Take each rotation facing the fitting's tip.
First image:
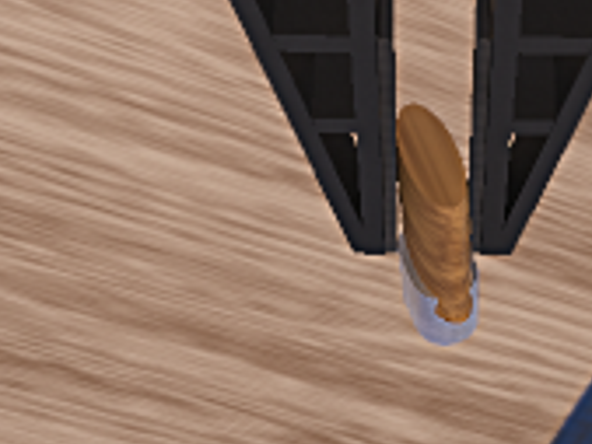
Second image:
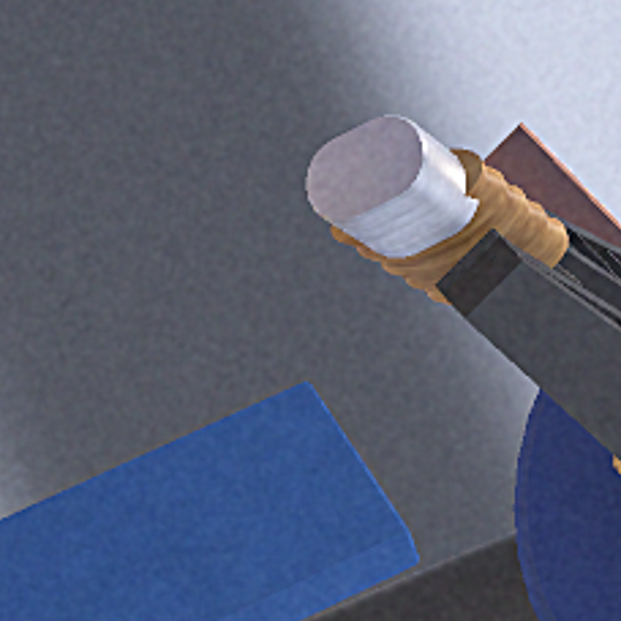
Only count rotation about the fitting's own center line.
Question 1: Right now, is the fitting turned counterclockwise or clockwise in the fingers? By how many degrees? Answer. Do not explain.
21° clockwise
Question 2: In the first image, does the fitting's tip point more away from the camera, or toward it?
Away
